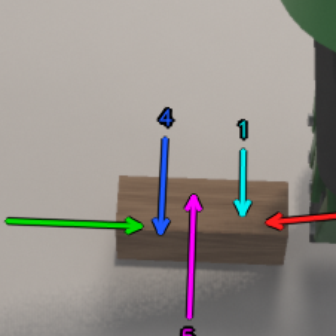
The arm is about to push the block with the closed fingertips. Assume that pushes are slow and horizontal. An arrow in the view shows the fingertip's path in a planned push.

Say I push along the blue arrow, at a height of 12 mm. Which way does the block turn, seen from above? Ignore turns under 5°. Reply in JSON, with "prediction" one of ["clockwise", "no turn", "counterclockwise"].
{"prediction": "counterclockwise"}
